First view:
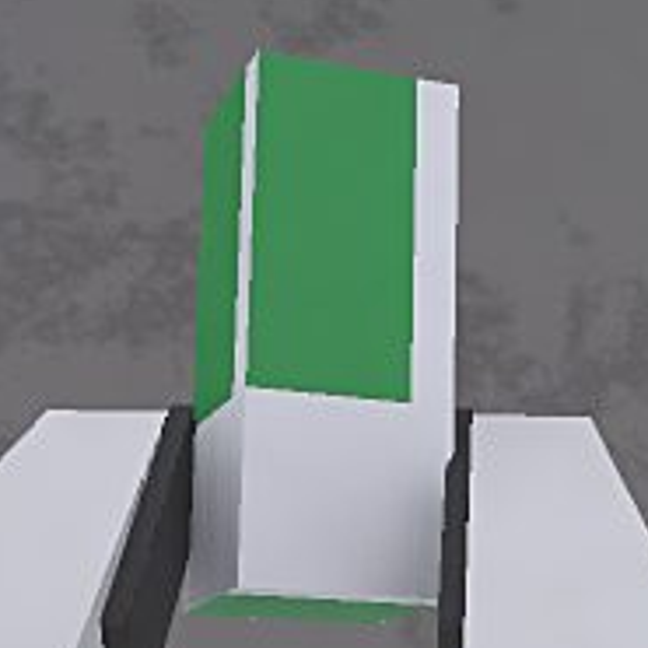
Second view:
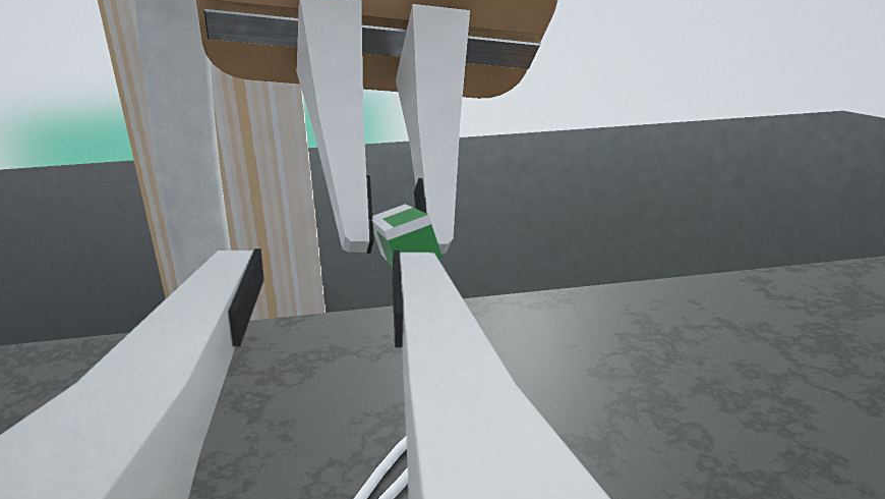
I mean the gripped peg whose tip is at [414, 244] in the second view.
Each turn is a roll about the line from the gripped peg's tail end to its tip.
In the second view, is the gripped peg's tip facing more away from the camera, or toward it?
Toward
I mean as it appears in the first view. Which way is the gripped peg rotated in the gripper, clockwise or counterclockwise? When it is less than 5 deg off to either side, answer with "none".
Clockwise
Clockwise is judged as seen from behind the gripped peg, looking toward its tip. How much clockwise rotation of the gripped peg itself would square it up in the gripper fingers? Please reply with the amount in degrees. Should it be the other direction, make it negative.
-22
